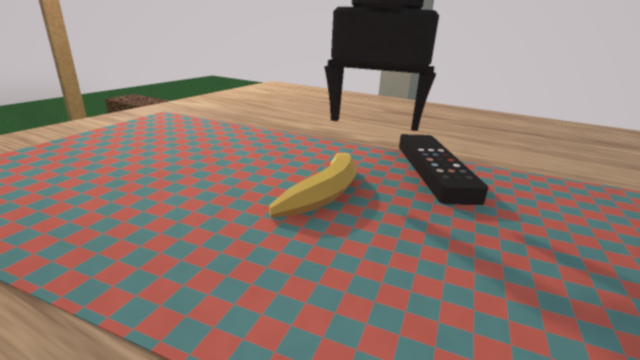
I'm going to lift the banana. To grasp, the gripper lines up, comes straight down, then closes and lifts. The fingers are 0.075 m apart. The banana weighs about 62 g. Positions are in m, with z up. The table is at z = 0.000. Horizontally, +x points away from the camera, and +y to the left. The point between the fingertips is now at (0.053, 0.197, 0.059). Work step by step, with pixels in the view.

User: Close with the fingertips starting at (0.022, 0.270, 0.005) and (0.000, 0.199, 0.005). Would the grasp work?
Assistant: Open fingertips: (299, 182) and (373, 195)
Their height above the table: 0.005 m
Way in: clear.
The fingers overlap it by 0.021 m from their tips.
Width at the pads: 0.031 m
Once gripped, the pads press on it about 5° from head-on.
Weight: about 62 g
Center of mass: (329, 179), 0.007 m horizontally from the middle of where it's gripped
The pads can hold that.
Answer: Yes
